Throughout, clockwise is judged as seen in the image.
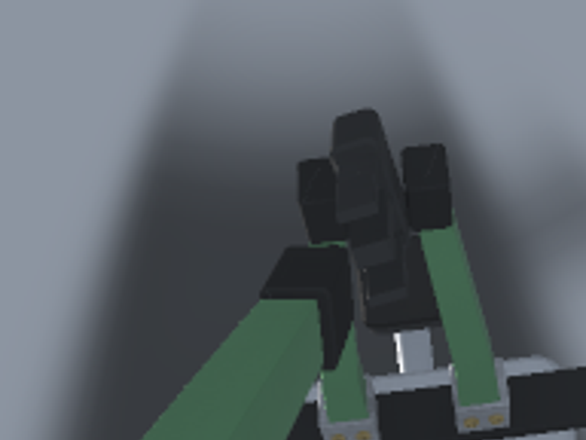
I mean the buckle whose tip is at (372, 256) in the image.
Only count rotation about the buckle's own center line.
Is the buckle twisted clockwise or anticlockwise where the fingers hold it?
Anticlockwise
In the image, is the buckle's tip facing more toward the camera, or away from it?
Toward
